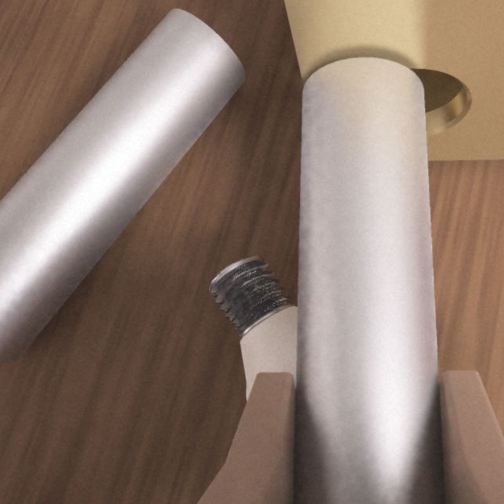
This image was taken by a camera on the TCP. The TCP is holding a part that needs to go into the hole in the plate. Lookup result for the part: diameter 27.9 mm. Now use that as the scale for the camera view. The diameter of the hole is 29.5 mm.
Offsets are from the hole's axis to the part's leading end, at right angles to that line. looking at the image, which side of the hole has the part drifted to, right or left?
left
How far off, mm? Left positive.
10.3 mm
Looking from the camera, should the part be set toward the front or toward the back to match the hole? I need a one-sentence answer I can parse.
It should be set toward the back.
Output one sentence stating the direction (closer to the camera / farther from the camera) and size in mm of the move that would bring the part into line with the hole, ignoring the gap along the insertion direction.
Move it 8.2 mm farther from the camera.
